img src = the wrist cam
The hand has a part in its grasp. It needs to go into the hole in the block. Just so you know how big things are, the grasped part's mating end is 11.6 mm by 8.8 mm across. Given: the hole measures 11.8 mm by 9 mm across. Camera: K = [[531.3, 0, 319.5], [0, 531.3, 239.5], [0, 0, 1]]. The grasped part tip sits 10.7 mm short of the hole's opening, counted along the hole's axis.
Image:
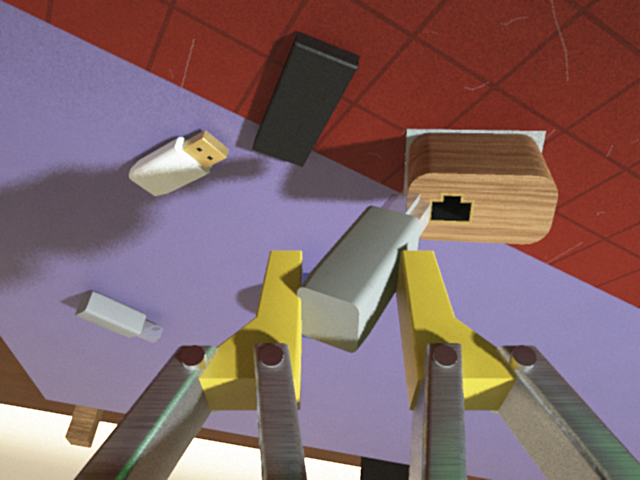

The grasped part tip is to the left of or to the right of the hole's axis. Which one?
left

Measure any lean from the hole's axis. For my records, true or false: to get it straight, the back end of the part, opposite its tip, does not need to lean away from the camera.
False

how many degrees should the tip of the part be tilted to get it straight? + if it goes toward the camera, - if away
+4°

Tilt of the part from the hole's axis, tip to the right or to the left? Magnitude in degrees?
right, 19 deg

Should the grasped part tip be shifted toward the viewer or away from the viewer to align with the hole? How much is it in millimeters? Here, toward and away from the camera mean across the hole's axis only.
away, 8 mm

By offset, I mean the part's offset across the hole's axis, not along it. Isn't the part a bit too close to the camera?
Yes

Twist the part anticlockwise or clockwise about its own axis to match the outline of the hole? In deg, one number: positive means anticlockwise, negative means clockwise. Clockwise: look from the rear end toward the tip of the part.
2
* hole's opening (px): [450, 211]
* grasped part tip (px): [410, 208]
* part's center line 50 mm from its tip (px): [334, 311]
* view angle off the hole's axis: 31 deg
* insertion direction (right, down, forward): [0.15, -0.56, 0.81]
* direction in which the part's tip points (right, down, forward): [0.46, -0.50, 0.74]
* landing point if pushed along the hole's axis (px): [410, 190]
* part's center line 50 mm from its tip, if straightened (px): [408, 329]
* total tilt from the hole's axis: 19 deg
